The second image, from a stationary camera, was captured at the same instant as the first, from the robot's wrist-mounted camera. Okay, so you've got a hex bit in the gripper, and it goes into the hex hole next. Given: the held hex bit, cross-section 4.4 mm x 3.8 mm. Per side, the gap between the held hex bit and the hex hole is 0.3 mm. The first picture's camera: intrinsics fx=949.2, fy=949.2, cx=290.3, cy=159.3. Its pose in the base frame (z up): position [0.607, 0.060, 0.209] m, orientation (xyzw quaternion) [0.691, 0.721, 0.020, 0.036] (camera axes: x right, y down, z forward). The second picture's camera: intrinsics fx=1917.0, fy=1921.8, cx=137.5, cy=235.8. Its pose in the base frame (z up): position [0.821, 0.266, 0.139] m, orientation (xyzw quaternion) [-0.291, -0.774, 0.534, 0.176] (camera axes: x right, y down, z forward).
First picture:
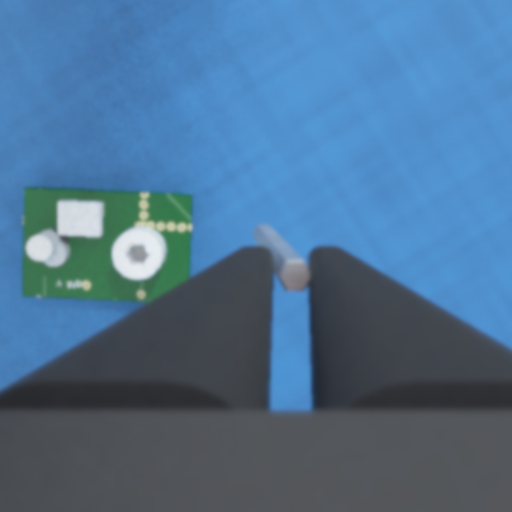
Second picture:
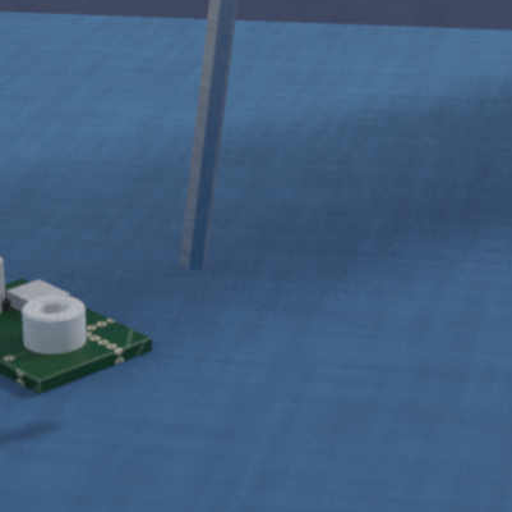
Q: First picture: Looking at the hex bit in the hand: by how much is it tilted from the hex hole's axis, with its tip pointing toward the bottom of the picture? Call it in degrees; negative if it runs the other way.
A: +5
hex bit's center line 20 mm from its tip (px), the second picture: (206, 147)
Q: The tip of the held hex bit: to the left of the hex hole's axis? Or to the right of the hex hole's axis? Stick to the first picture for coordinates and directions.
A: right
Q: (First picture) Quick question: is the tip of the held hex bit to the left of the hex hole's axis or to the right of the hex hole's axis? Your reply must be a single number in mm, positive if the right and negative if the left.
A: +27.7
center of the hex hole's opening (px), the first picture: (136, 255)
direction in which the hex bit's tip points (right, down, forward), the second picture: [-0.10, 0.92, 0.39]
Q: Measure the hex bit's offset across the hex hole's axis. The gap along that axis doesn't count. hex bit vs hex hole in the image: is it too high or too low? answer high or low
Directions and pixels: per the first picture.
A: high
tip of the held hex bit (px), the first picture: (262, 234)
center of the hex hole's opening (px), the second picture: (53, 306)
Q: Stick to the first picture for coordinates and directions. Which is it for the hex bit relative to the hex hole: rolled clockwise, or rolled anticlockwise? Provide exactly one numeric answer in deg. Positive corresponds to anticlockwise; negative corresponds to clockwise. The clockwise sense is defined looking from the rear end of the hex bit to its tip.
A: +2
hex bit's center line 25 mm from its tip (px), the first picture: (270, 244)
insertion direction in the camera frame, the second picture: [0.04, 0.93, 0.37]
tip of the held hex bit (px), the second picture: (192, 265)
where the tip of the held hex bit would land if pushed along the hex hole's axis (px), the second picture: (194, 341)
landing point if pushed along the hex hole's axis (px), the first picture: (266, 224)
